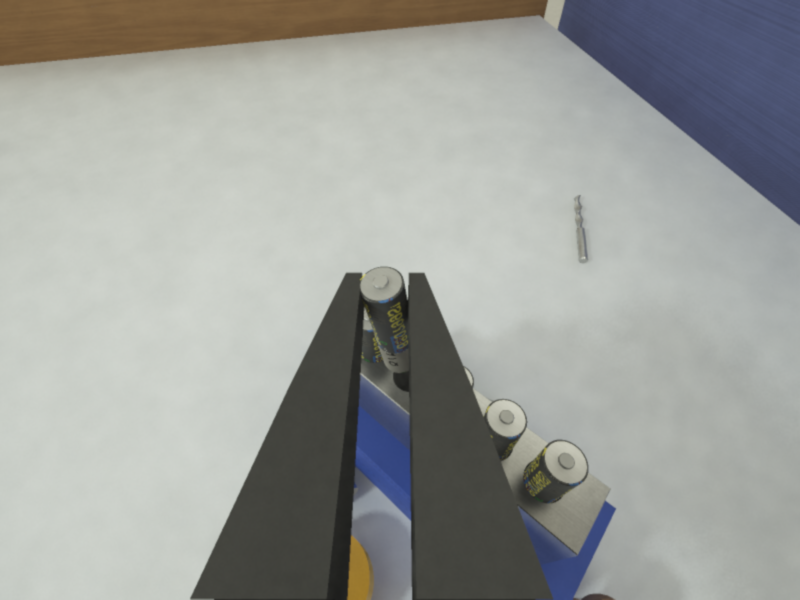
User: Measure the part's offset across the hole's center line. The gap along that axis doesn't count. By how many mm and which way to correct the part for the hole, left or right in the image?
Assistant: 3.6 mm right
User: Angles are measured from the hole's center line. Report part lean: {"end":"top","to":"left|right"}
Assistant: {"end":"top","to":"left"}
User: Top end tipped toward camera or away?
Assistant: toward
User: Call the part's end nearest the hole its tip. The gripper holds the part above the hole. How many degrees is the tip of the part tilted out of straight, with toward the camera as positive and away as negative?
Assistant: -2°
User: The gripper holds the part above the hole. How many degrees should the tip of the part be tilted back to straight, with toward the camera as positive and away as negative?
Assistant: +2°
